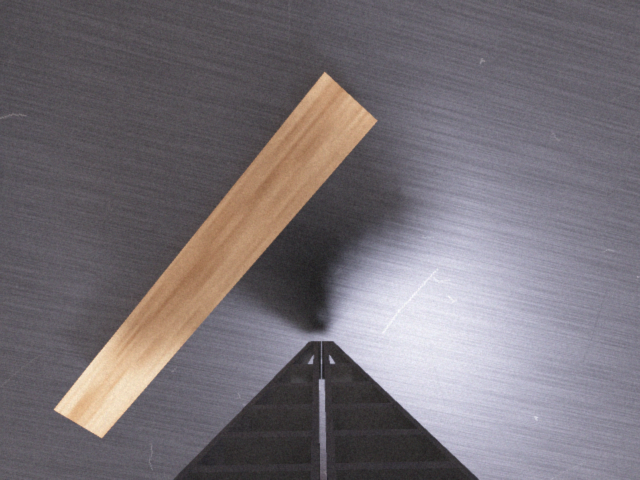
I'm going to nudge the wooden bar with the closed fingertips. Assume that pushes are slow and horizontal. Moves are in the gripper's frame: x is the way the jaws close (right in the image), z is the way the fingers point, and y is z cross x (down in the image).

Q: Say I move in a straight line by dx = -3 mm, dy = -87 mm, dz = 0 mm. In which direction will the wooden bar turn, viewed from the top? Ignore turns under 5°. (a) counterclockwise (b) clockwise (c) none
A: a
